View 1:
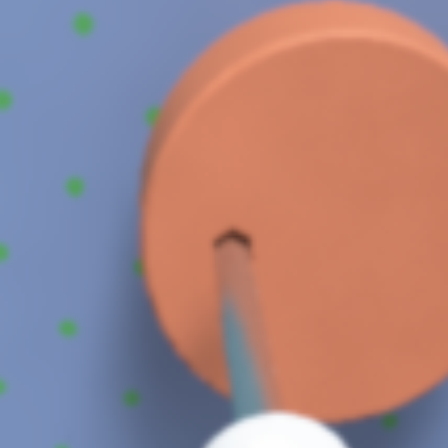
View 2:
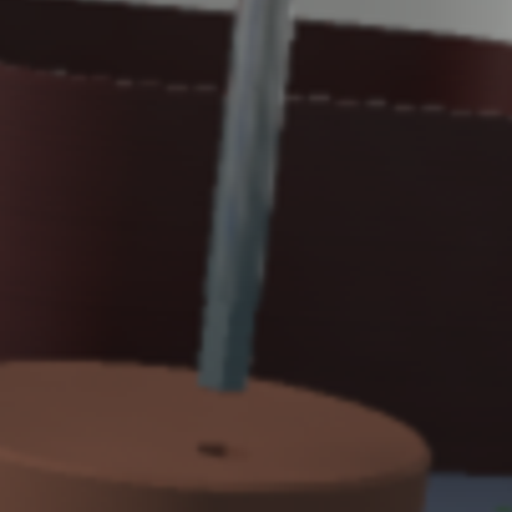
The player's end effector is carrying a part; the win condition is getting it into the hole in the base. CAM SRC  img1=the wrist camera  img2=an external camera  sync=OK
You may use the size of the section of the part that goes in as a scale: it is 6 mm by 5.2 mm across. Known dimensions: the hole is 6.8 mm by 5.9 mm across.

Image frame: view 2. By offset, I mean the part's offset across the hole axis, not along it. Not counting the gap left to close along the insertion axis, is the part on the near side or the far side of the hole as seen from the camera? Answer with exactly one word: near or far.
near

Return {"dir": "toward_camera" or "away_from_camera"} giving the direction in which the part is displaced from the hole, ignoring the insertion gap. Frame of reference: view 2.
{"dir": "toward_camera"}

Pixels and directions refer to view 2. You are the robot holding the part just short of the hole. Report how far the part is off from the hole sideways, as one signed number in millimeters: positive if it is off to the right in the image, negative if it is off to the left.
-0.9 mm
